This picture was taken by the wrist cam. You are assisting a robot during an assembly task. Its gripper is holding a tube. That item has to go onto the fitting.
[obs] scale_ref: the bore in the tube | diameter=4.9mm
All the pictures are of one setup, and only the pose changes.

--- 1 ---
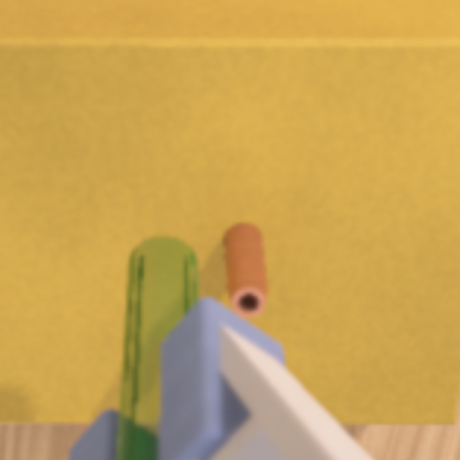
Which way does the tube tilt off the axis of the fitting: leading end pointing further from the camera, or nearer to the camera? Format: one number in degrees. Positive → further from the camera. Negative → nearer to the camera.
0
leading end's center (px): [163, 265]

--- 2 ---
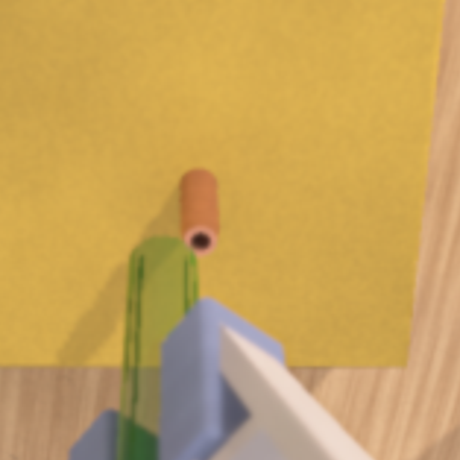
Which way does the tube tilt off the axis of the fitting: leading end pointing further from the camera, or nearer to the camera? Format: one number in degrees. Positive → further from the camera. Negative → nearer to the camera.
0
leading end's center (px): [163, 265]

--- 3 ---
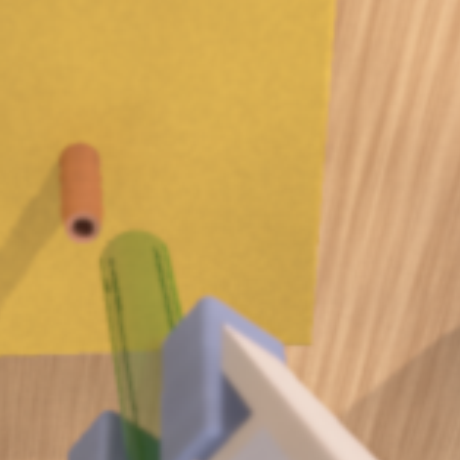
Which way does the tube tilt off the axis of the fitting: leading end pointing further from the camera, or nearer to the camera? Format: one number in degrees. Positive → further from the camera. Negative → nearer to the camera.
+1
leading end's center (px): [134, 259]

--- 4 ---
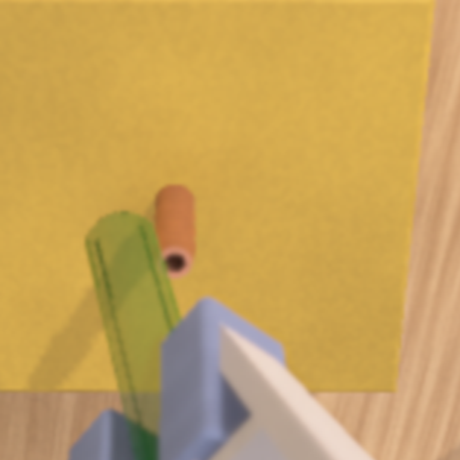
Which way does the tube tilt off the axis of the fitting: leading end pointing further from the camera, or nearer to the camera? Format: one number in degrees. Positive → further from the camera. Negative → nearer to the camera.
-8
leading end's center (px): [120, 240]

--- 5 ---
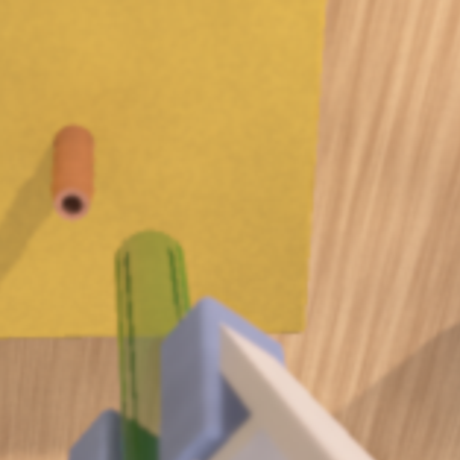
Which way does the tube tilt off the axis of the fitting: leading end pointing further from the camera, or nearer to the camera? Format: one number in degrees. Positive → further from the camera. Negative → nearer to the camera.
0
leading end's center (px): [149, 260]

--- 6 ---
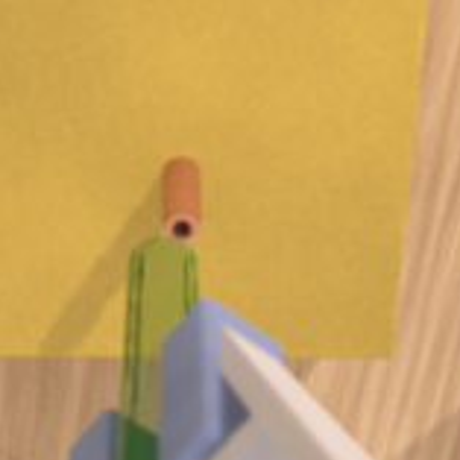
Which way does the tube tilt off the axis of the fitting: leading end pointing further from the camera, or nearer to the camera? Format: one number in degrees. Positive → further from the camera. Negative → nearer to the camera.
0
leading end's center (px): [163, 265]

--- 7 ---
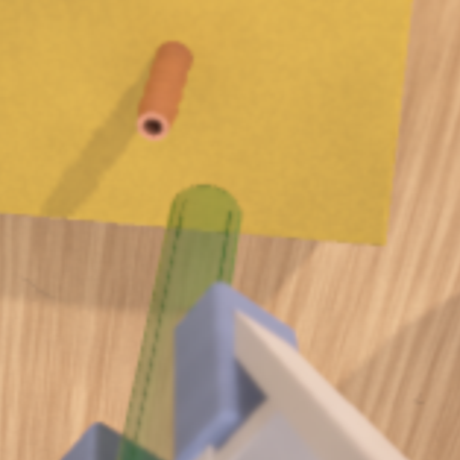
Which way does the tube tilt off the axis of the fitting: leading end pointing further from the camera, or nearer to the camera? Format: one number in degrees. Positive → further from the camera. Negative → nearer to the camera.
+1
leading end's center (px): [206, 212]

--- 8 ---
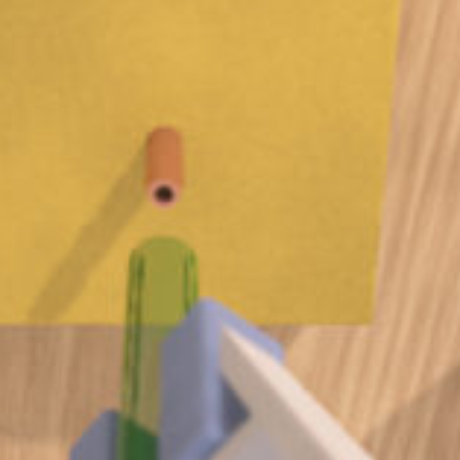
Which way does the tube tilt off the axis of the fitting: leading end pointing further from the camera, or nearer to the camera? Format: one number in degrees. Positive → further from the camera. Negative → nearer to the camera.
0
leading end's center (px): [163, 265]
